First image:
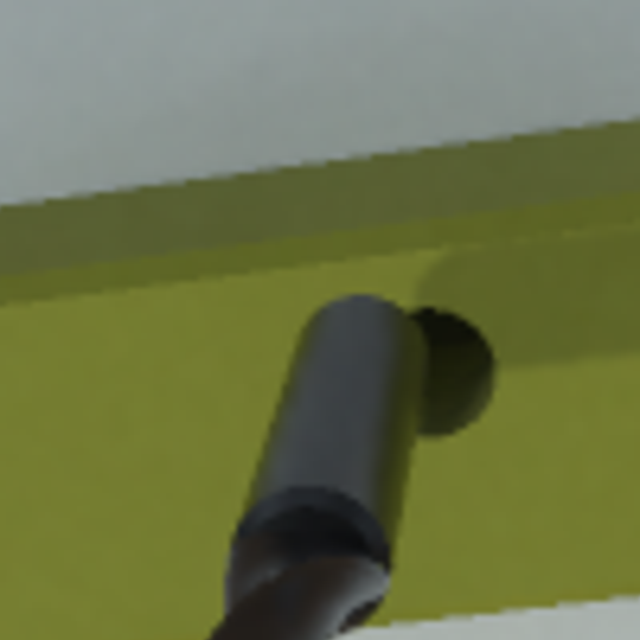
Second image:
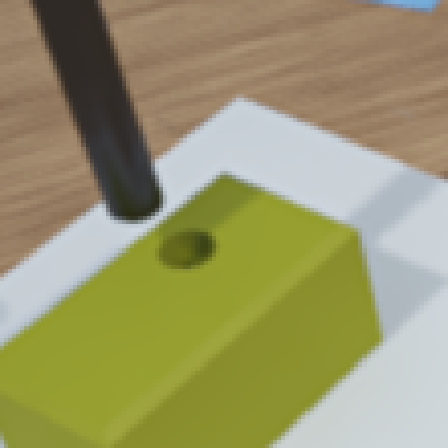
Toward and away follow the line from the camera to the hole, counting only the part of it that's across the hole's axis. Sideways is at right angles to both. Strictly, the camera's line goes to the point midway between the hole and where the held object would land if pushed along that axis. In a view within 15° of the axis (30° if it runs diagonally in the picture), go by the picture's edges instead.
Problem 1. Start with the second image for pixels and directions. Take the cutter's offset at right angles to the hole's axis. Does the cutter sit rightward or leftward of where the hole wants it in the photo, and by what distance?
Leftward, 6 mm
